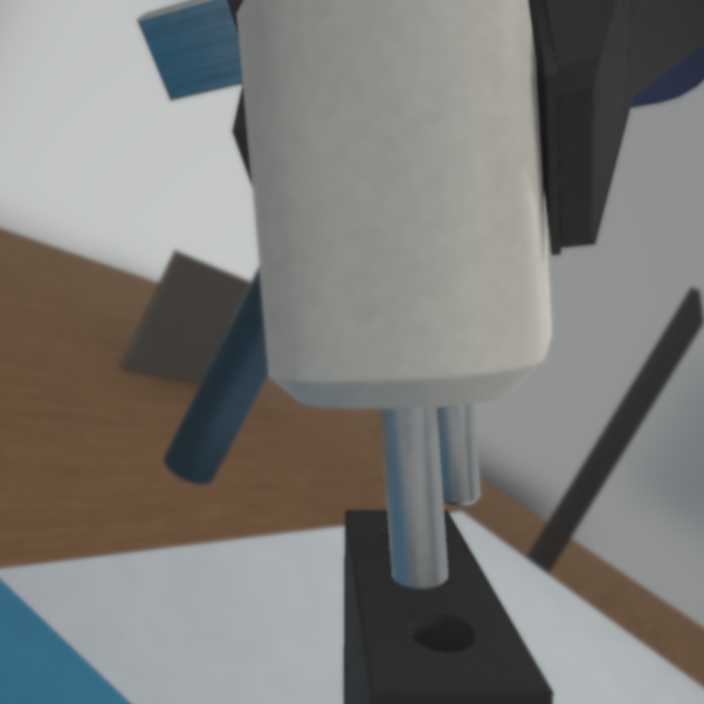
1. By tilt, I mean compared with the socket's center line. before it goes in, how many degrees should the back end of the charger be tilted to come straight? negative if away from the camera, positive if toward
+2°
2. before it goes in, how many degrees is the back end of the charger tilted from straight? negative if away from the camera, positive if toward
-2°
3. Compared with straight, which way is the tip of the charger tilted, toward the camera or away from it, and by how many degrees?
Toward the camera, 2°
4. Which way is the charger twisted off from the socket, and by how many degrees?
Clockwise, 23°
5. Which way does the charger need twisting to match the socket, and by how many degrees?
Counterclockwise, 23°
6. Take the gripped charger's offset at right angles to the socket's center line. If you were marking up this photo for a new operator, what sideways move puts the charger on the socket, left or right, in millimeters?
Left, 2.1 mm
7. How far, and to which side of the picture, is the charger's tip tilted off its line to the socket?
5° to the right
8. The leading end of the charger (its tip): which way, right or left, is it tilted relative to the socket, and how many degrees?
Right, 5°
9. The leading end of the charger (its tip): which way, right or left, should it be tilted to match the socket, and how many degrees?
Left, 5°
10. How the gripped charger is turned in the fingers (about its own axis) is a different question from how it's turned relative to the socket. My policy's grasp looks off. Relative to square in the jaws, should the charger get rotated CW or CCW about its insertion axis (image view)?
CCW
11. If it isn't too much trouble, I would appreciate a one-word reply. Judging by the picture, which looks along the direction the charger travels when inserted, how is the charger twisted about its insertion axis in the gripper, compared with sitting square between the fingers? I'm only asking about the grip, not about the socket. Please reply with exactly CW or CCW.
CW
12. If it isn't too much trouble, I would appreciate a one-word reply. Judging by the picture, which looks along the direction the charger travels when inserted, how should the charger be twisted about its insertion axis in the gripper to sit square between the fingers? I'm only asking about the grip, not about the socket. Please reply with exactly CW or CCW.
CCW
